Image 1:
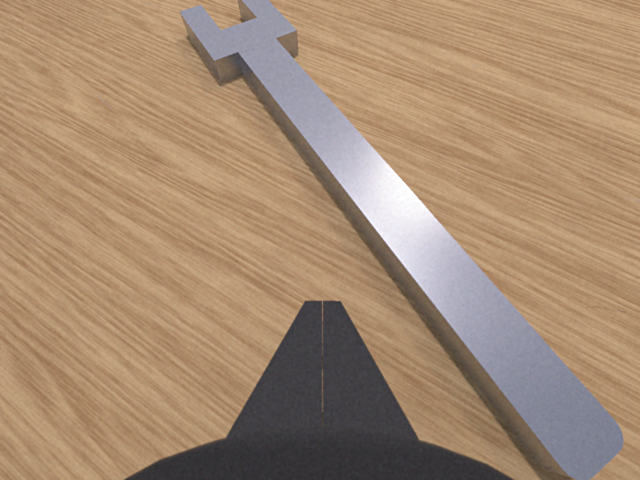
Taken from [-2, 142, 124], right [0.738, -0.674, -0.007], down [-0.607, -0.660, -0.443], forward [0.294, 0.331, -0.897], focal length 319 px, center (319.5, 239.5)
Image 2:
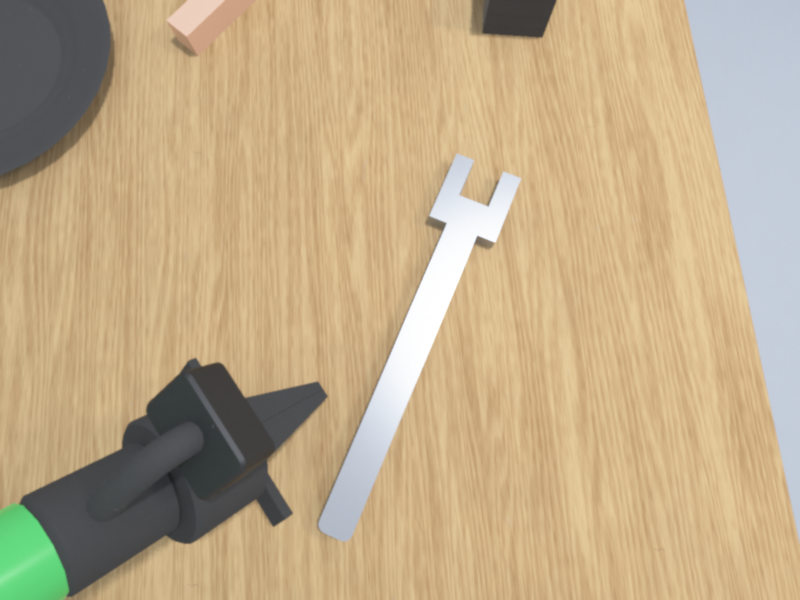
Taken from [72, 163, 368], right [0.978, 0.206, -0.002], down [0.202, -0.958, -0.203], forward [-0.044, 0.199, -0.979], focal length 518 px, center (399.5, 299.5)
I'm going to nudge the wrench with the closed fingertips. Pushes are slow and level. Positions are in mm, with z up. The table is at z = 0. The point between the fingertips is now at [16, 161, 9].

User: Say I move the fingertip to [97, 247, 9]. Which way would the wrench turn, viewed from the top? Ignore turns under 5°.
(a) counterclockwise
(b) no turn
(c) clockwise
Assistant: b

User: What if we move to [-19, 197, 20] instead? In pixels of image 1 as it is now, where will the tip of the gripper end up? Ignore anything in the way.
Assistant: [172, 298]

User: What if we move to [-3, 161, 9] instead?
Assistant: [283, 350]
